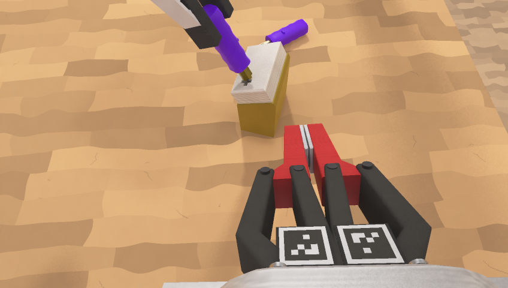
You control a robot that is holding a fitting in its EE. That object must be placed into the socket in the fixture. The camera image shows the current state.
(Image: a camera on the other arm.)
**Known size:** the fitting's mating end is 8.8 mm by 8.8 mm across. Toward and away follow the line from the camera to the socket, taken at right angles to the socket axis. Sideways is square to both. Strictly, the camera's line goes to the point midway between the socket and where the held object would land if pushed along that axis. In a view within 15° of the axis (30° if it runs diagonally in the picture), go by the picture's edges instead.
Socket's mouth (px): (246, 80)
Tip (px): (247, 76)
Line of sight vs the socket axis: 50°
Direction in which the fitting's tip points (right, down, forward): [0.42, 0.48, 0.77]
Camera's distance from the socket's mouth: 23.5 cm
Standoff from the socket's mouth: 0.2 mm
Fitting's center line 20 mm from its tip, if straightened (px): (236, 59)
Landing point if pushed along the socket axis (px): (247, 77)
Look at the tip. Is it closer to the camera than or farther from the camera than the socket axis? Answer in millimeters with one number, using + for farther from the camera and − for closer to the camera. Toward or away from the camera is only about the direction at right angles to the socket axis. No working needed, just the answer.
3.0
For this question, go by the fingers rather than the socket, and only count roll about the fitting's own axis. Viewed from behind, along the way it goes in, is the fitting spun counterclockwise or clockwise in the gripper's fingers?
clockwise
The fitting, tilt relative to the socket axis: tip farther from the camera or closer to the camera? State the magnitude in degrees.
0°
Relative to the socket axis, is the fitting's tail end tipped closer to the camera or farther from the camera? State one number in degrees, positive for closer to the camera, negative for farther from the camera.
0
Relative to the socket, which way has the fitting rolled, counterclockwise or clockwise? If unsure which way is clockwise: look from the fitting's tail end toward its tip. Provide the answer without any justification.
Clockwise
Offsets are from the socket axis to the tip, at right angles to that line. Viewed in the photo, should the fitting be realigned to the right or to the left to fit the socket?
Left
